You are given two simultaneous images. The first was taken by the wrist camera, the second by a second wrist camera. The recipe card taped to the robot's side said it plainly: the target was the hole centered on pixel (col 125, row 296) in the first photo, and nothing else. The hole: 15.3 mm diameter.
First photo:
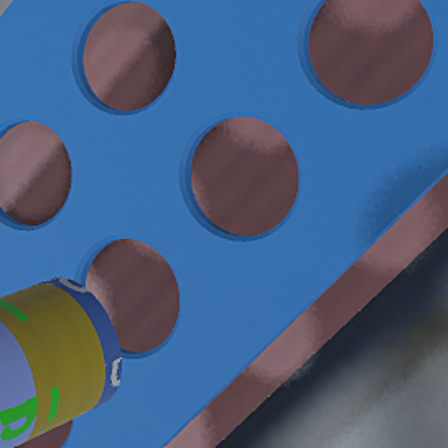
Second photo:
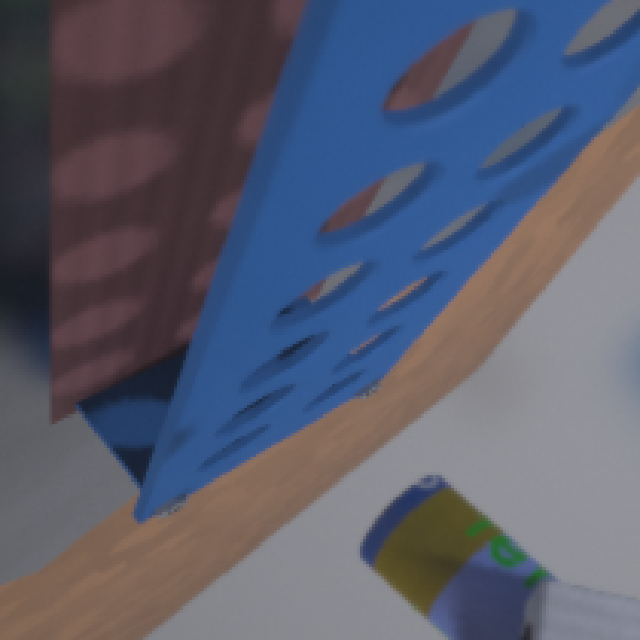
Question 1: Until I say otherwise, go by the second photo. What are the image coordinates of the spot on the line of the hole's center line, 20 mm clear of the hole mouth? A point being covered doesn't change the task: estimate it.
[419, 421]

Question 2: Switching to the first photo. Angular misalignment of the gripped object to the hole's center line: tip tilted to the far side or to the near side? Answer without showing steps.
near side

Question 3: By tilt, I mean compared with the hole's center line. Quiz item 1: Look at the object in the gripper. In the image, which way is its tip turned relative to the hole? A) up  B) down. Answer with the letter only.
A

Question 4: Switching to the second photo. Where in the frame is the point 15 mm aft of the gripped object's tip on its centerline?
[483, 590]

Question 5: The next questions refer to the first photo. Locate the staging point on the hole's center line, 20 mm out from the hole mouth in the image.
[46, 312]

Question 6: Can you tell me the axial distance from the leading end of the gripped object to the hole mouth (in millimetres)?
28.5 mm

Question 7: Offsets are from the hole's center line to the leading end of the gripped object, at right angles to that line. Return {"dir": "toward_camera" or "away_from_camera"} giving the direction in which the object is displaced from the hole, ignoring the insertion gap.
{"dir": "toward_camera"}

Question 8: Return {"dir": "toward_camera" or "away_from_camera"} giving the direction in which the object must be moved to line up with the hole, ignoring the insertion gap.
{"dir": "away_from_camera"}

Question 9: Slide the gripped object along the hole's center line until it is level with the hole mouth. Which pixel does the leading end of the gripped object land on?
[189, 312]

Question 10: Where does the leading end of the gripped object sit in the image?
[76, 340]

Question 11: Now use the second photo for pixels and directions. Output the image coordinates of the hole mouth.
[326, 297]

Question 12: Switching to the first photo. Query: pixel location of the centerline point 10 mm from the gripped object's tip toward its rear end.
[7, 369]

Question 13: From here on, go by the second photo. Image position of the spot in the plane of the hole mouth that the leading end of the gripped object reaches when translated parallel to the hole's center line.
[266, 339]

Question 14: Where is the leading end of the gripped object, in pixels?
[400, 515]
